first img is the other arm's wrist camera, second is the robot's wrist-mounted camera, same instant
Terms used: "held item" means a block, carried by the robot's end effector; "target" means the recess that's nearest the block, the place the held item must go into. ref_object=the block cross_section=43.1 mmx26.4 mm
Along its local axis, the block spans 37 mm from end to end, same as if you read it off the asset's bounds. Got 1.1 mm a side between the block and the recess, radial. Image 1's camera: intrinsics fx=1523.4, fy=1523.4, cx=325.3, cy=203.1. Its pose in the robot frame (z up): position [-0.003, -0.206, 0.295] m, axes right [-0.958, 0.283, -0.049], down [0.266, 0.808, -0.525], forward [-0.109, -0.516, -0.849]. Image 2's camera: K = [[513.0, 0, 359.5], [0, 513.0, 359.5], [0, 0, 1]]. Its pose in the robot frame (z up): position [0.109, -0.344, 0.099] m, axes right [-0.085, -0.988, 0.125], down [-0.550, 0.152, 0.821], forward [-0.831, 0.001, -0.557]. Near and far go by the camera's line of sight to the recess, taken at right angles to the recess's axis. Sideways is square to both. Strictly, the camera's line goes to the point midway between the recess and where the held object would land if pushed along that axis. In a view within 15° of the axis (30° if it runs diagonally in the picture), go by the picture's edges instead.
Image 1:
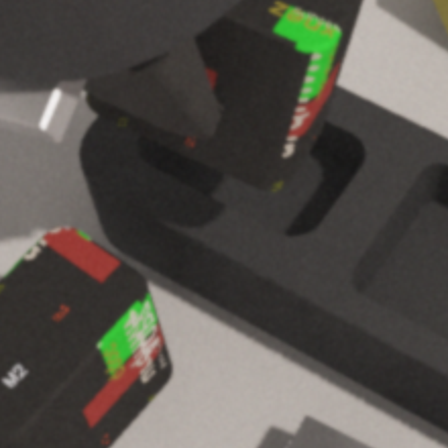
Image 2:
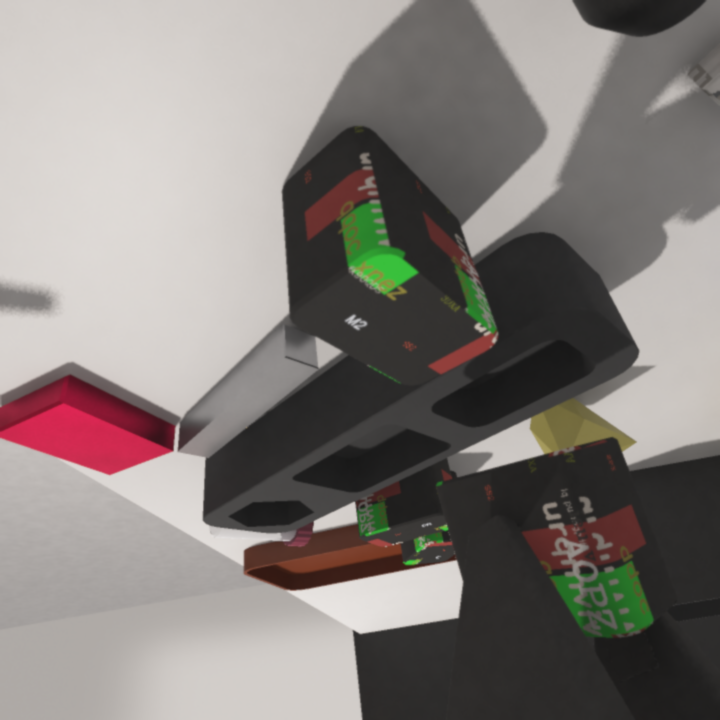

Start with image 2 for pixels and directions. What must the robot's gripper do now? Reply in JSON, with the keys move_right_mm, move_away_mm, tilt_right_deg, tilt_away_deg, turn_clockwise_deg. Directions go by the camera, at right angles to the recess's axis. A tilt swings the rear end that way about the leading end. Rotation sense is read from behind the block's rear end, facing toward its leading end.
{"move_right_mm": 3.7, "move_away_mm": 9.9, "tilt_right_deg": 0, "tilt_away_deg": -19, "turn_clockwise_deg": 10}
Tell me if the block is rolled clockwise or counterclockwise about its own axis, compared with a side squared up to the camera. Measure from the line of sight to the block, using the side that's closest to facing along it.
counterclockwise
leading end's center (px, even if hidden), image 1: (205, 113)
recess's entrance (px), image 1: (250, 149)
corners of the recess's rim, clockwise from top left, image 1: (201, 59), (376, 145), (303, 246), (125, 152)
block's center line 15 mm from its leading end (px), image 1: (219, 57)
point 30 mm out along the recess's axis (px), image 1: (236, 63)
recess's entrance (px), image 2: (510, 389)
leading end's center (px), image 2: (520, 460)
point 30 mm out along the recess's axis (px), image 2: (543, 485)
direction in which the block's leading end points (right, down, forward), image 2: [-0.24, -0.93, 0.27]
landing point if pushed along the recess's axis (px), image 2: (493, 377)
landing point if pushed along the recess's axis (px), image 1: (219, 183)
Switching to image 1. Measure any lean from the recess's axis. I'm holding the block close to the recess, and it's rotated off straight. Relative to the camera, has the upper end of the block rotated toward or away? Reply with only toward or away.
away
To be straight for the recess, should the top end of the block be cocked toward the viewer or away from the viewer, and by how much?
Toward the viewer, 8°
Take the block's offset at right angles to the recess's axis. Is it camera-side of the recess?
Yes.
